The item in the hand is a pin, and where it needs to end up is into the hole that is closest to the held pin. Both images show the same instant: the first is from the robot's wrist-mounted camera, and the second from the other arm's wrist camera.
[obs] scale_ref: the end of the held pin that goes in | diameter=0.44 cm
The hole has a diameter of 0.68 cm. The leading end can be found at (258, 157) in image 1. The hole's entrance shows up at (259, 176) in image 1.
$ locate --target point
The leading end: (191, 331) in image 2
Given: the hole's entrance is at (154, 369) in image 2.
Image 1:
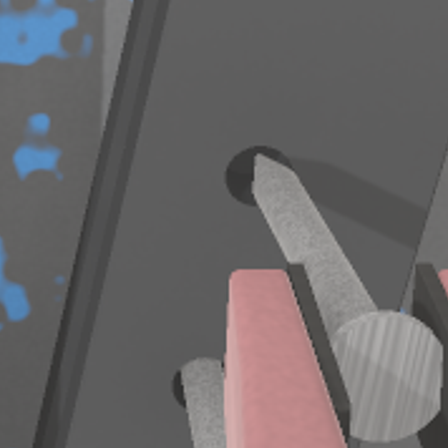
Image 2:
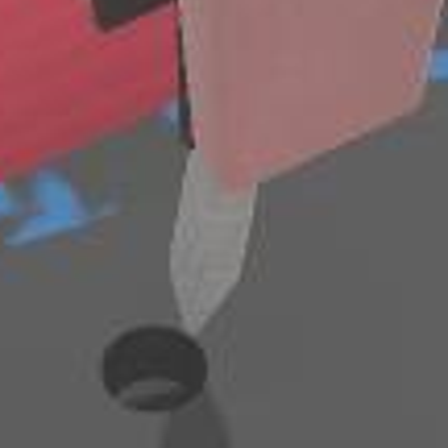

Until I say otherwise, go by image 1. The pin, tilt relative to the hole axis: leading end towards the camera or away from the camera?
away
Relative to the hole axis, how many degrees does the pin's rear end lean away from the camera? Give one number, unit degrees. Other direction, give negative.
-6
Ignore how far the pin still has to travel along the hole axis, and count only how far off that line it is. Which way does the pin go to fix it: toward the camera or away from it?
Away from the camera, 3 mm.
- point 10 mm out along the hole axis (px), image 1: (278, 236)
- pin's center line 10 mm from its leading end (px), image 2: (211, 234)
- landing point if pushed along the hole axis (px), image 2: (191, 344)
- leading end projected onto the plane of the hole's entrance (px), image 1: (256, 149)
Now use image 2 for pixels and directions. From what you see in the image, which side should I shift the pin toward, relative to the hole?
The left
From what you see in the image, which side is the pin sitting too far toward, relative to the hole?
The right
